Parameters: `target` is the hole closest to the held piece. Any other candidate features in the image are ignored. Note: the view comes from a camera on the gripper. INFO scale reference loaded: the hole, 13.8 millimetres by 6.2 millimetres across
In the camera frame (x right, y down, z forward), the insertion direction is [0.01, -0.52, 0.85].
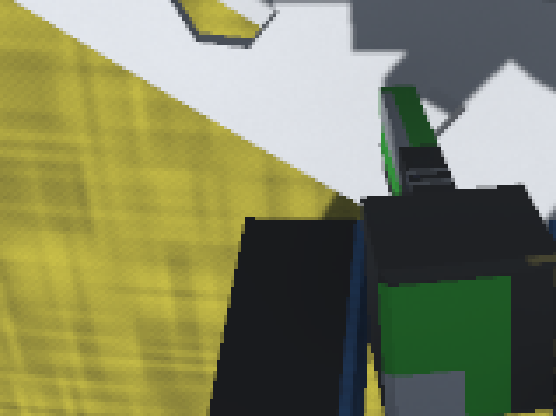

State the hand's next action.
Tilt the held piece's tail end 8 degrees to the left and 20 degrees away from the viewer, pivoting on its tip. Twist it 37 degrees clockwise, as seen from its tail end. Move the held piece 3.5 mm to the right and 2.5 mm away from the viewer. Then push it straight in.
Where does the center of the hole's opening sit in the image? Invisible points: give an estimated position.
(422, 126)
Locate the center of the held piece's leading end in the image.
(398, 127)
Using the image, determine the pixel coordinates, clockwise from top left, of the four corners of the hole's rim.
(433, 87), (467, 107), (411, 164), (378, 145)
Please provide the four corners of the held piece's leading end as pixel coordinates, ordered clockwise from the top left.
(378, 87), (414, 85), (417, 167), (382, 169)
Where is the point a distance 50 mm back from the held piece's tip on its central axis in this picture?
(450, 281)
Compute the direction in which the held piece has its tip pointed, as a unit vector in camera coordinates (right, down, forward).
[-0.16, -0.21, 0.96]
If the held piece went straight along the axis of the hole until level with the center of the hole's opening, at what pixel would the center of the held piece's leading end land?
(399, 112)
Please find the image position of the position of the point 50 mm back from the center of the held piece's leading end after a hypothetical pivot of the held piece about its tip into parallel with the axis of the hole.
(377, 399)
